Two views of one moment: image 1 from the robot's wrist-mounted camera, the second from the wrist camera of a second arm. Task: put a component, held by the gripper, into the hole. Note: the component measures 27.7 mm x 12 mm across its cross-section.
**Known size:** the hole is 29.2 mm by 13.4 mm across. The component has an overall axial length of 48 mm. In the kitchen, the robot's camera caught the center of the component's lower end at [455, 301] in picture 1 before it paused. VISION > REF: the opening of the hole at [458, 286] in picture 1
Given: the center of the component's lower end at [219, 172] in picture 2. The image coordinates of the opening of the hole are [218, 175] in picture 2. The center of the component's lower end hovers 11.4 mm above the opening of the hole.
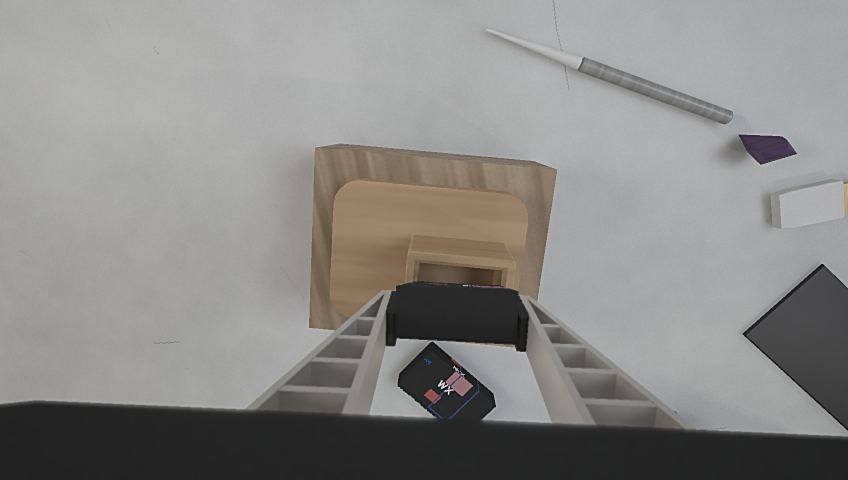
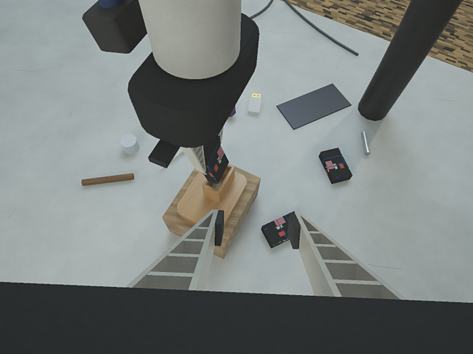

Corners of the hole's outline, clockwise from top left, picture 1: [418, 263], [503, 271], [498, 308], [415, 300]
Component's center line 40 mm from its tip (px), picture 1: [455, 312]
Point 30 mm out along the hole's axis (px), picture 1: [462, 320]
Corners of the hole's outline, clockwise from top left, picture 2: [219, 162], [230, 167], [217, 189], [206, 183]
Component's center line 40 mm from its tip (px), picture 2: [205, 149]
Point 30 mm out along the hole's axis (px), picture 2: [217, 161]
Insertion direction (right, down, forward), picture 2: [-0.02, 0.47, 0.88]
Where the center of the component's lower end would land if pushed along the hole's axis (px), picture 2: [219, 177]
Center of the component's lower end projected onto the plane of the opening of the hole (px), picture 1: [454, 290]

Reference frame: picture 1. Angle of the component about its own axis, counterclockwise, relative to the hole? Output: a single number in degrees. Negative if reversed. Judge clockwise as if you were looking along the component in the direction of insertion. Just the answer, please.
+3

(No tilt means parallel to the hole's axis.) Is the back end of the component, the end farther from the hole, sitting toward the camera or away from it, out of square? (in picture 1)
Toward the camera

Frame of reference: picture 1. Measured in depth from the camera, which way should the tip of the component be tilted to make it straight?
Toward the camera

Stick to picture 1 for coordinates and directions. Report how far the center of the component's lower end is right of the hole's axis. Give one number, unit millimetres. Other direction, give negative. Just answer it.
-1.5

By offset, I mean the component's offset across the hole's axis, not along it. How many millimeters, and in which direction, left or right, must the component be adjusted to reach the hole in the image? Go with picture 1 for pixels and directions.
1.5 mm, right

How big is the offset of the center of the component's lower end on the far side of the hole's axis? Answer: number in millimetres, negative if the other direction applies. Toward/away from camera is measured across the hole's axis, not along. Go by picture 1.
+1.3

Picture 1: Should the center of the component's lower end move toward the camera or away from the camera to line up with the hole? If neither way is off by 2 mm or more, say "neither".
neither

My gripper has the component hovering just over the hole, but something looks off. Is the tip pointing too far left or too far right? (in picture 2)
Too far right.

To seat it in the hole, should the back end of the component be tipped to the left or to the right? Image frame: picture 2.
right

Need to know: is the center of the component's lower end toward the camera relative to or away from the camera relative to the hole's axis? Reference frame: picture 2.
Toward

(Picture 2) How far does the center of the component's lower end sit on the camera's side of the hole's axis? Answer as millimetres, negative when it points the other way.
+1.9
